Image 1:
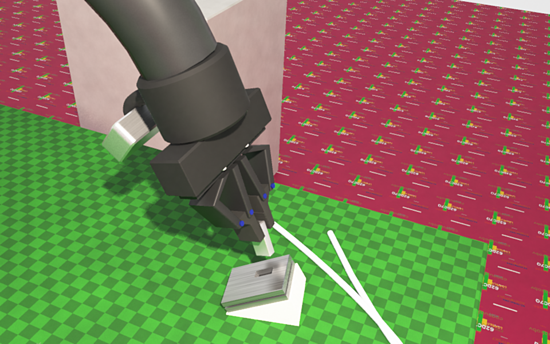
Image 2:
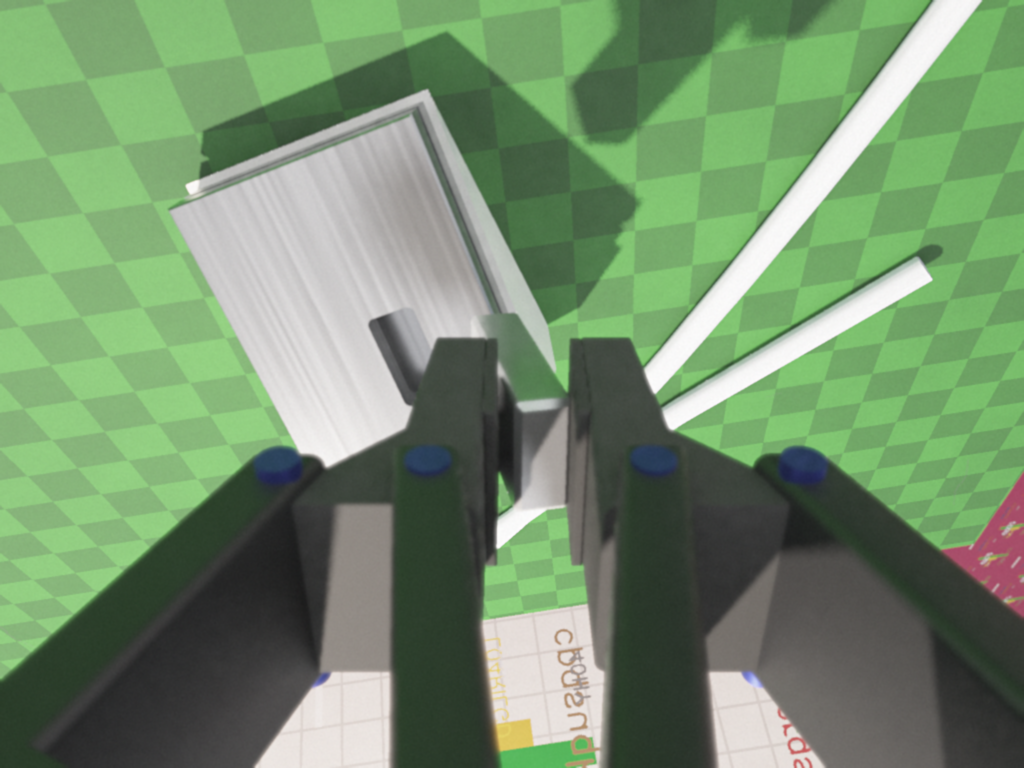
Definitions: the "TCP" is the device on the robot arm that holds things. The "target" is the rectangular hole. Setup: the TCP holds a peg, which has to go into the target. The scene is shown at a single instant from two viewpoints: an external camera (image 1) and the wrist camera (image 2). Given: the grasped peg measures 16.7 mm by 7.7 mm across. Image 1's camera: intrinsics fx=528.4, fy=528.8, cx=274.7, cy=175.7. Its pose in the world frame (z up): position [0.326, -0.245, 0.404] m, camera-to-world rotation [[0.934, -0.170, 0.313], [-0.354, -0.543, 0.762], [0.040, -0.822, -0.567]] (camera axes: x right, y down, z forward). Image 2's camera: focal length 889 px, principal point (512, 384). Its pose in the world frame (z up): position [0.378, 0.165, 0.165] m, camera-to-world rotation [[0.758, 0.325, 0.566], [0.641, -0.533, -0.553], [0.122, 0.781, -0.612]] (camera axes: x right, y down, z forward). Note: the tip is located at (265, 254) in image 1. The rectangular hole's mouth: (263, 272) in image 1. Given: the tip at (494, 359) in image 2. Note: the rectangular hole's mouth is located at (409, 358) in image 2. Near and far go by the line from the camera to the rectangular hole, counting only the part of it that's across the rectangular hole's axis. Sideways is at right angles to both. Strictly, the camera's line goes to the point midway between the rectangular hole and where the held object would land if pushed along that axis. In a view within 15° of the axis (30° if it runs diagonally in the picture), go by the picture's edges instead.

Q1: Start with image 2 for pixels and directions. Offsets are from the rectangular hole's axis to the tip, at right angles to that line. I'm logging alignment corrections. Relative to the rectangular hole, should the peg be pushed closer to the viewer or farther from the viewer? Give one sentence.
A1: It should be pushed farther from the viewer.
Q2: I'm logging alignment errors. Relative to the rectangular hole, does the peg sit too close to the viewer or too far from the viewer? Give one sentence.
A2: It sits too close to the viewer.
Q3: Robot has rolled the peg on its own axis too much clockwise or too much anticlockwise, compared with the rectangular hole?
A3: clockwise
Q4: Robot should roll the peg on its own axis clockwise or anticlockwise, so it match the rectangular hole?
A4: anticlockwise
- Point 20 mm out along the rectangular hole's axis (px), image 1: (253, 256)
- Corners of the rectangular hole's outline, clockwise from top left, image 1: (256, 271), (273, 266), (271, 273), (254, 277)
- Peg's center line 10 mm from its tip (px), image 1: (262, 244)
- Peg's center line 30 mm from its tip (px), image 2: (539, 450)
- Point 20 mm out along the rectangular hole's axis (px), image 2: (388, 411)
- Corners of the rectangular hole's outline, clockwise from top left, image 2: (365, 321), (411, 305), (451, 393), (406, 408)
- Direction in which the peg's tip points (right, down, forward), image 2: [-0.22, -0.42, 0.88]
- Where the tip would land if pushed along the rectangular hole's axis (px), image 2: (497, 342)
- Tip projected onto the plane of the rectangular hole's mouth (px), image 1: (269, 259)
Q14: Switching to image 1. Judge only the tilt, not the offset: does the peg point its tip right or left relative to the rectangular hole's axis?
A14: Left
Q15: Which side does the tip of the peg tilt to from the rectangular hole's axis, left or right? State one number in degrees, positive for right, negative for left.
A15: -12
